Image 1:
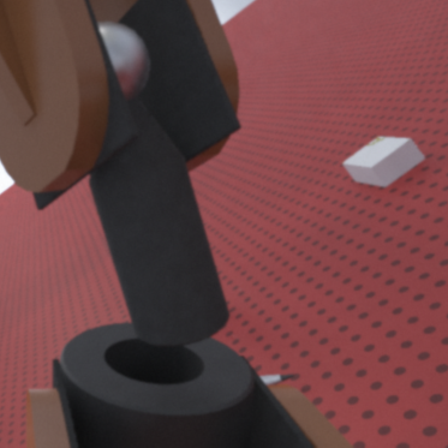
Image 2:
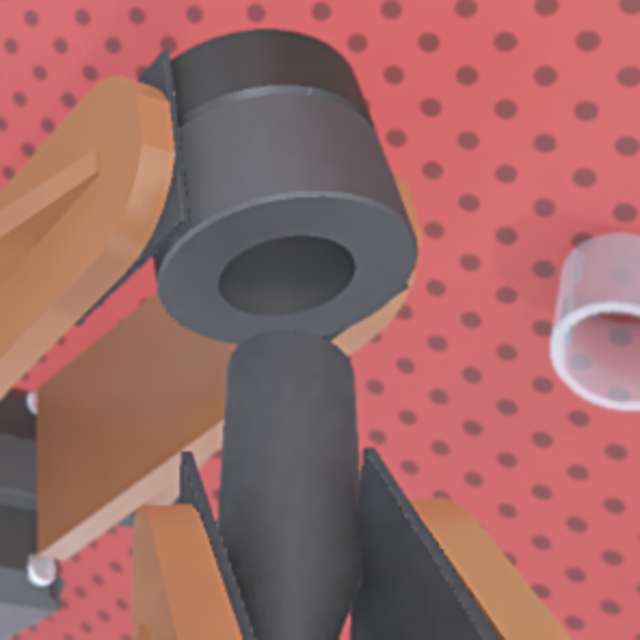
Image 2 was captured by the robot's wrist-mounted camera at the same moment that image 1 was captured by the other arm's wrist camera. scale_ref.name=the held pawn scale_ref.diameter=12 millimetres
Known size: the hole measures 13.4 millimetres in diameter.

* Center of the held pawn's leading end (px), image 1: (181, 324)
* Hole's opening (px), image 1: (153, 359)
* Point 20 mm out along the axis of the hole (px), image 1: (156, 218)
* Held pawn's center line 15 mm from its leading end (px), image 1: (148, 215)
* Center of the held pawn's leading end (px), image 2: (290, 369)
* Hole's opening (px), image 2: (286, 277)
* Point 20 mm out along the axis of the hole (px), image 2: (335, 468)
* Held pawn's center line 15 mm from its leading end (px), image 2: (289, 501)
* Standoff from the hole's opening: 7.2 mm
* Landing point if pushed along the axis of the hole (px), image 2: (275, 308)
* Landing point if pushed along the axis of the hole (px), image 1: (180, 377)

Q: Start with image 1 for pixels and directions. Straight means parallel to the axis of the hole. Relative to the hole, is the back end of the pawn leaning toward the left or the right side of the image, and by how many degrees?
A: Toward the left side, 17 degrees

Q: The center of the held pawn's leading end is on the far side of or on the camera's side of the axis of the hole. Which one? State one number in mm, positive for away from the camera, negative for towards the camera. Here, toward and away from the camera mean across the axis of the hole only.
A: -3.9

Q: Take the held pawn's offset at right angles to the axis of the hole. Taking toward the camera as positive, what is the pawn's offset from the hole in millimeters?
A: 3.9 mm

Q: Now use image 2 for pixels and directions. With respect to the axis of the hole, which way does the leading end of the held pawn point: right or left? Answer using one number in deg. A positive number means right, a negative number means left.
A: 10
